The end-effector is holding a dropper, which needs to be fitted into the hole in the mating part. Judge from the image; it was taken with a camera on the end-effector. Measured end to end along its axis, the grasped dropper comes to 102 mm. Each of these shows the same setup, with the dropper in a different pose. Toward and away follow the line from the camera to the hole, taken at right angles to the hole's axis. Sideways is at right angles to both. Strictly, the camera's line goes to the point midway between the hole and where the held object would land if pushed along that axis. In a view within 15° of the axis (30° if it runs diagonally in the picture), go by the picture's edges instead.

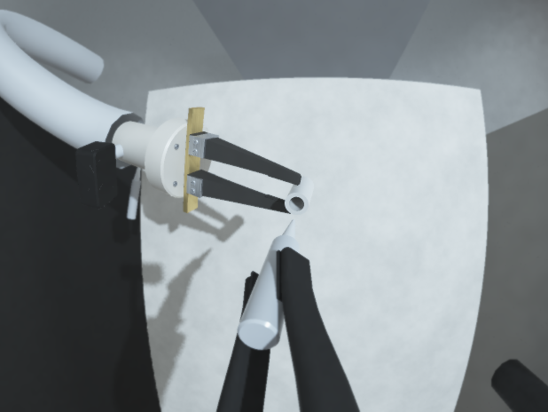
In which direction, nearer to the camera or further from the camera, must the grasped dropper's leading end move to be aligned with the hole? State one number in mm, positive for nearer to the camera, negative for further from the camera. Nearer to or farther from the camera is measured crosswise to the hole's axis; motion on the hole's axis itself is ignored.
+0.9
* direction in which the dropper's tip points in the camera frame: [0.15, -0.35, 0.93]

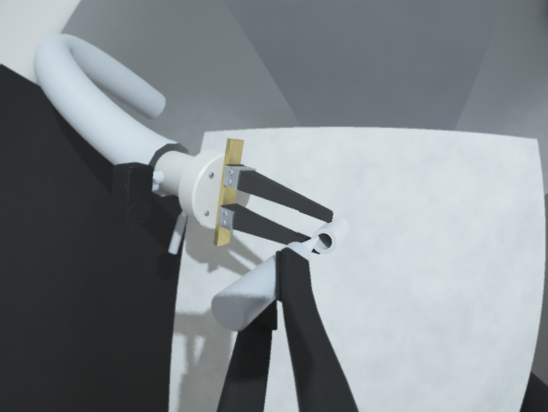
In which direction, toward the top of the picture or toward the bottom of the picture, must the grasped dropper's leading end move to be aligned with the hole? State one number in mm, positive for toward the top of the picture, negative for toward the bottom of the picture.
-3.0
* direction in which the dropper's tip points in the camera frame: [0.41, -0.16, 0.90]

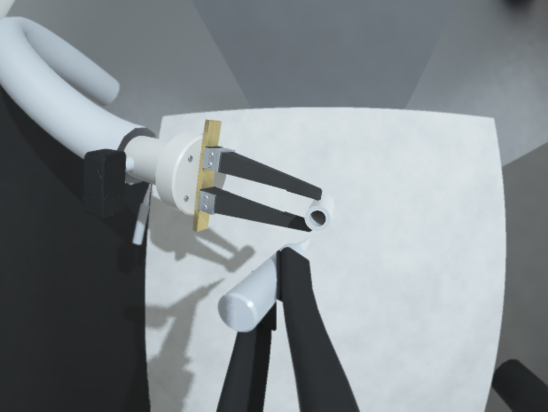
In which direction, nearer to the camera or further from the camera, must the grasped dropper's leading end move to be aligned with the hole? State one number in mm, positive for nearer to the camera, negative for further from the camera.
+12.8
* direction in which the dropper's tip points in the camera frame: [0.32, -0.14, 0.94]

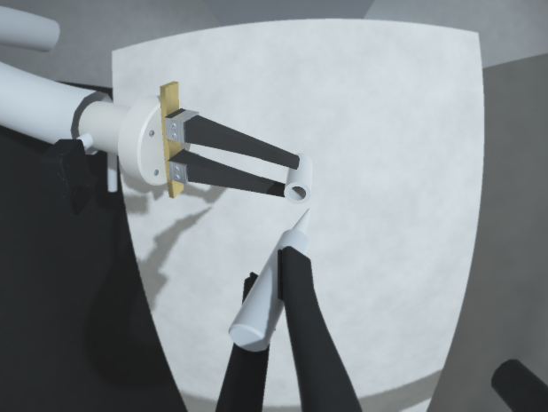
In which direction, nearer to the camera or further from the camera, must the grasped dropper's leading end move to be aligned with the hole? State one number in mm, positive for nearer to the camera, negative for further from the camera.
+5.0
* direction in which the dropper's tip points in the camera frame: [0.29, -0.44, 0.85]

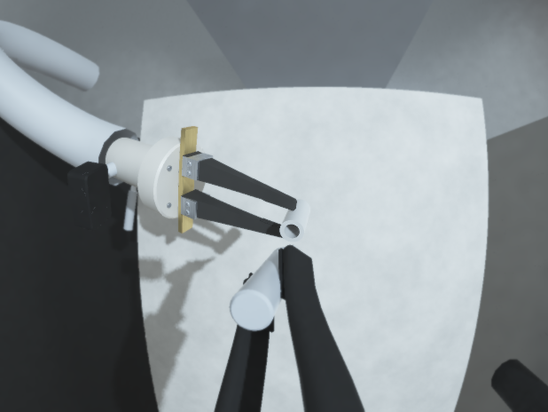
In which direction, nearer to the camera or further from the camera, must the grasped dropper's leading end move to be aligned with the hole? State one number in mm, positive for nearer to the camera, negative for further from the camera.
+2.2
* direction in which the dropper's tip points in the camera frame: [0.17, -0.08, 0.98]

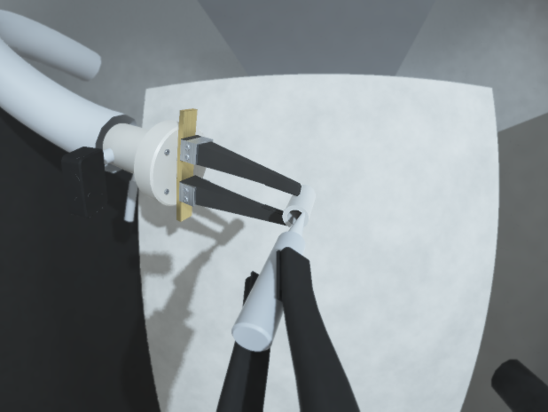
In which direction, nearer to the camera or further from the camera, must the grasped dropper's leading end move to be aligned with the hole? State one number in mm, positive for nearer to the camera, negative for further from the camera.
-6.1
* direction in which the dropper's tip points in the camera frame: [0.24, -0.41, 0.88]

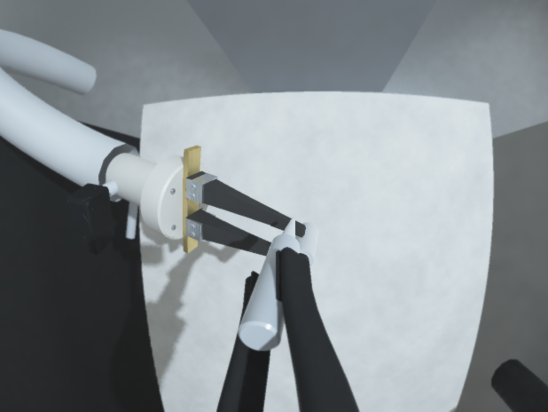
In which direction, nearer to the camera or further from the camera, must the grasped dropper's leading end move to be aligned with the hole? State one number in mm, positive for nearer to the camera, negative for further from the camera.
-29.4
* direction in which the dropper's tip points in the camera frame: [0.15, -0.37, 0.92]

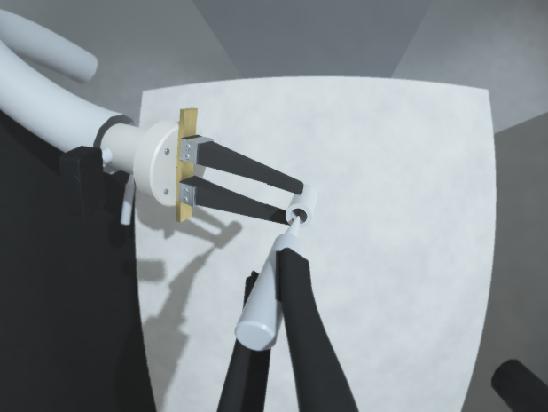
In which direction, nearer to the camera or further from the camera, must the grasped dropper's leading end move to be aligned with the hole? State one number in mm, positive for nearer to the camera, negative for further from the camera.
0.0
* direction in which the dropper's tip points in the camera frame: [0.19, -0.38, 0.91]
